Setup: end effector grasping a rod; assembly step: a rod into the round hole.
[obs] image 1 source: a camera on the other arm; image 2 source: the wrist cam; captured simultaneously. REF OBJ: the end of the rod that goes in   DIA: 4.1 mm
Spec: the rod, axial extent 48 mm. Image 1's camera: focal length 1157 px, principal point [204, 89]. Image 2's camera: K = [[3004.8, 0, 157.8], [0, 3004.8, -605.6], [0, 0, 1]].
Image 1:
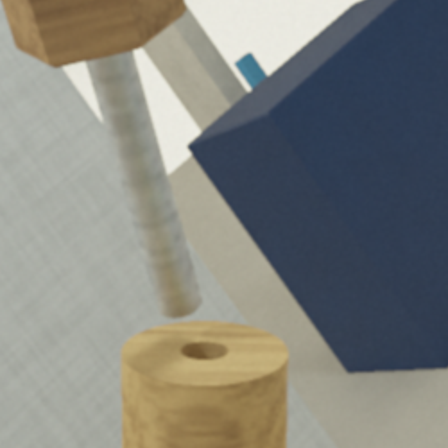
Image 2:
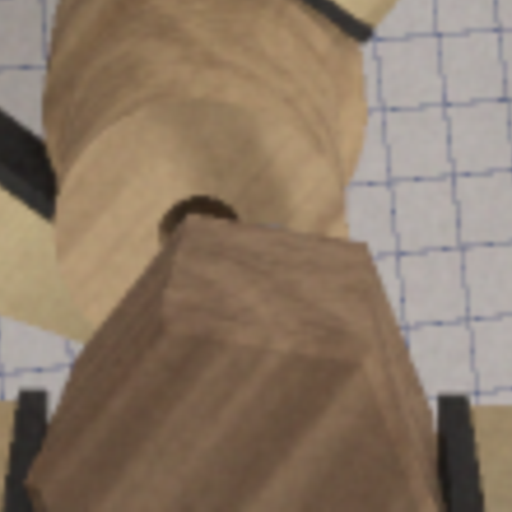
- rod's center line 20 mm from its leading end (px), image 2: [259, 348]
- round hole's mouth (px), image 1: [204, 350]
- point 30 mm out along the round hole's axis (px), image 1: [204, 14]
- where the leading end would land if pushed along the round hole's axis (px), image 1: [181, 339]
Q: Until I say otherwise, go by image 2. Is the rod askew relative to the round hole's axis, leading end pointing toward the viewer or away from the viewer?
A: away
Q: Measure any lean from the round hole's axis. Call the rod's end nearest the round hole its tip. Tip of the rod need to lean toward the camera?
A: Yes
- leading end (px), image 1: [181, 306]
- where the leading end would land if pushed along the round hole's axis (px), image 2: [268, 234]
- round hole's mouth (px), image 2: [200, 235]
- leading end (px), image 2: [268, 264]
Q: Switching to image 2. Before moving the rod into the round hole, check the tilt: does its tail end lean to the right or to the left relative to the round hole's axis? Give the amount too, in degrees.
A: 2 degrees left
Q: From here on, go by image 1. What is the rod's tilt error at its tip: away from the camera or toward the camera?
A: The tip is off by 13° away from the camera.
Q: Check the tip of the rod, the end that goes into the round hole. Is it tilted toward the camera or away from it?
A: Away from it
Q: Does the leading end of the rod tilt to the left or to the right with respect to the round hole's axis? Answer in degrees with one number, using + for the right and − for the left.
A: 14
